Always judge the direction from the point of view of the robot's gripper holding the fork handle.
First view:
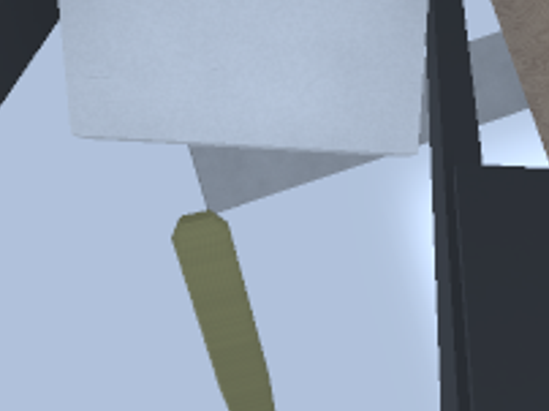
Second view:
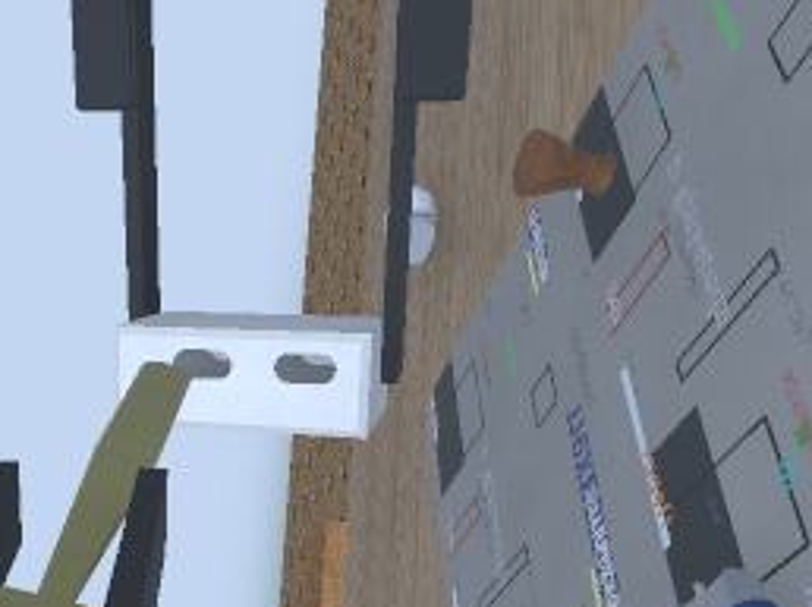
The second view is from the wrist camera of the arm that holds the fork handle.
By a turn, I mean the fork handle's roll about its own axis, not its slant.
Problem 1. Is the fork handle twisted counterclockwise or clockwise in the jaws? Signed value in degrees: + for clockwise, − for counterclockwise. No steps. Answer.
10

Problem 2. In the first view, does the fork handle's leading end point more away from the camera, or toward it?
toward

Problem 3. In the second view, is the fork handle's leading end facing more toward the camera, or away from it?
away
